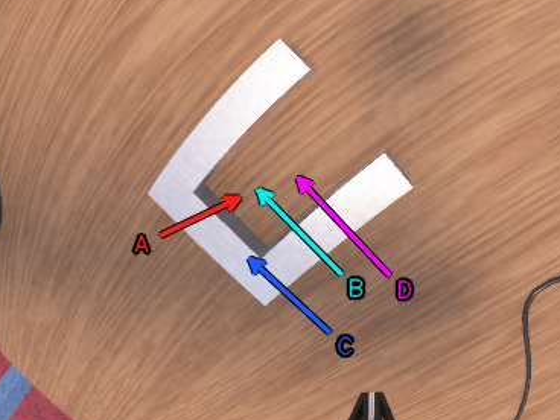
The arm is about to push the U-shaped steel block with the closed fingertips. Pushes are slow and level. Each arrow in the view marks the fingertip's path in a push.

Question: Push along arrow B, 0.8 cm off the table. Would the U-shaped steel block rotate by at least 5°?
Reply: No
